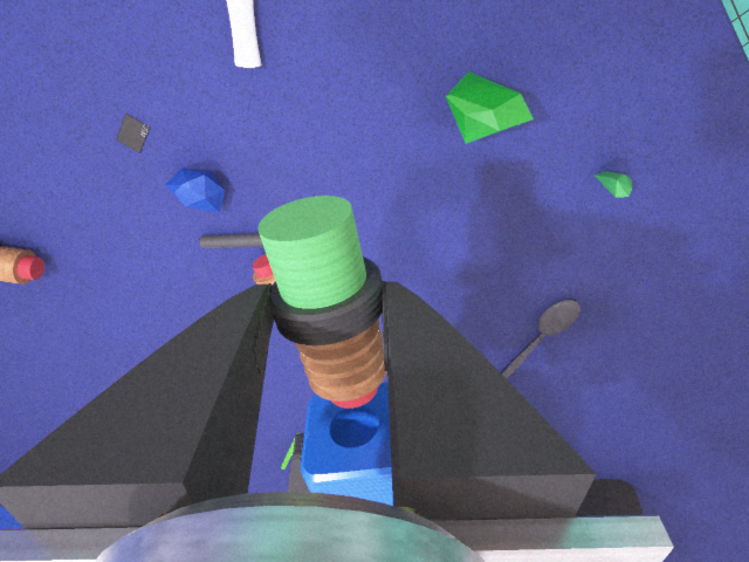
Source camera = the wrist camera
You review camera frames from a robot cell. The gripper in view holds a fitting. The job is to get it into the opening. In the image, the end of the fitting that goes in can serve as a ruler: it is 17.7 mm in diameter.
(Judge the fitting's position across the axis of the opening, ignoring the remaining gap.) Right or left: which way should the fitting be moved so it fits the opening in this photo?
left
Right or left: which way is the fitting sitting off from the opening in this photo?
right
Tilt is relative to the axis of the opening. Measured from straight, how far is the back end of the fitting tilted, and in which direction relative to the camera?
2°, away from the camera
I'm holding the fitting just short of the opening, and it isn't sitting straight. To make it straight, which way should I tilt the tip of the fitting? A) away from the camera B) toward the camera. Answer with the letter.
A
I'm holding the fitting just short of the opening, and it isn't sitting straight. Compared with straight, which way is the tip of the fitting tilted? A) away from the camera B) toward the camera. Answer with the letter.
B
